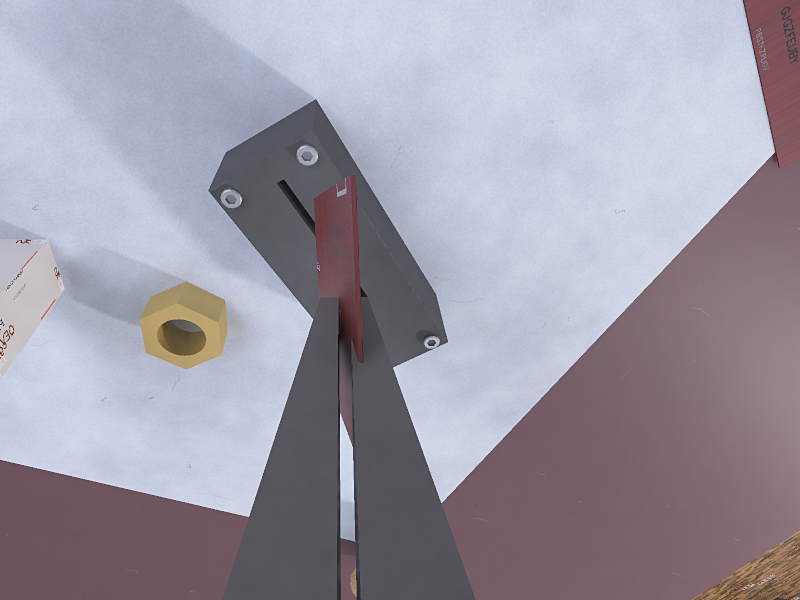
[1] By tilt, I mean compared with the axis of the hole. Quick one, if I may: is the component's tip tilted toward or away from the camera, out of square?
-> Away

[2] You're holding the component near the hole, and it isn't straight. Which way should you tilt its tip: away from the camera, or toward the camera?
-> toward

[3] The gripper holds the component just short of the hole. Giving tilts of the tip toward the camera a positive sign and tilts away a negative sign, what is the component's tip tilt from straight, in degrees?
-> -28°

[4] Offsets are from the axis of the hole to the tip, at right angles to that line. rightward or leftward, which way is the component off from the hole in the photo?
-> leftward

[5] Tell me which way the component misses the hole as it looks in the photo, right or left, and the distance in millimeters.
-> Left, 1.6 millimeters

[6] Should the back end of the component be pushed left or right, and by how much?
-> Left, 5°

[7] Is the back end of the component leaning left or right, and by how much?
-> Right, 5°

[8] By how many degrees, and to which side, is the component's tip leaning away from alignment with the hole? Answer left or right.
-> 5 degrees, left

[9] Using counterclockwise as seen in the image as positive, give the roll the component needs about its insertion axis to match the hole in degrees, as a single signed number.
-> 31

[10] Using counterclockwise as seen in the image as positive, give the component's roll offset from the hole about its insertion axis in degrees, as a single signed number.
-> -31

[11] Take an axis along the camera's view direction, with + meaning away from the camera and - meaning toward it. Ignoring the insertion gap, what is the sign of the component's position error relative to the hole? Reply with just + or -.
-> +

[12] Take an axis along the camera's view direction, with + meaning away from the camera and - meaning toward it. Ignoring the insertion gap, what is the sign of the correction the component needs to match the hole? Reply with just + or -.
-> -

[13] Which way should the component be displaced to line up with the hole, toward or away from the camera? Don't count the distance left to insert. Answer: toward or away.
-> toward
